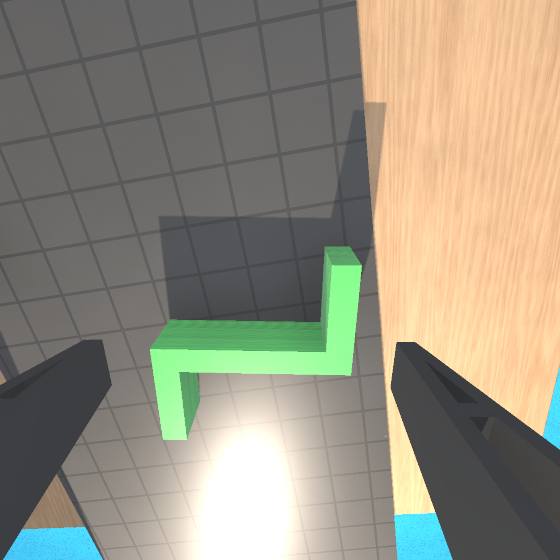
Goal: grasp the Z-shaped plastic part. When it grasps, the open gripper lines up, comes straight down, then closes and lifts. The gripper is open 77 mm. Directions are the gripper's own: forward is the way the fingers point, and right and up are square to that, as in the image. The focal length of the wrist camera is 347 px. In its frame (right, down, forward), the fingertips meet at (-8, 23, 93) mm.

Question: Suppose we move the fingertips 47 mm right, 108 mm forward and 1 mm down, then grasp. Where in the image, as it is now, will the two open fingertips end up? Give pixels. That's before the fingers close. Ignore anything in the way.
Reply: (283, 251) and (421, 252)

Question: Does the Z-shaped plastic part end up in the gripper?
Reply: Yes.
